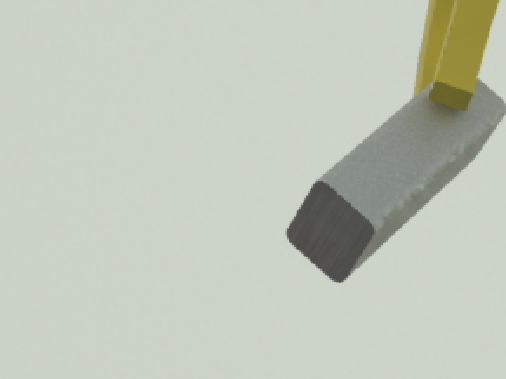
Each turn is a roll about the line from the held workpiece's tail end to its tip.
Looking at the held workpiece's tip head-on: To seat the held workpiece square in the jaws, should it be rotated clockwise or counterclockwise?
Counterclockwise

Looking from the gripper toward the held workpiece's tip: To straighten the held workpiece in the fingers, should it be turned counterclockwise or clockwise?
Clockwise

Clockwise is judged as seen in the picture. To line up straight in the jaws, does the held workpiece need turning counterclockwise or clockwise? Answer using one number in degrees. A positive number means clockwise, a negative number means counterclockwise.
-7

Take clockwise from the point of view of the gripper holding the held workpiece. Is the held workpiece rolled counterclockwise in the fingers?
Yes
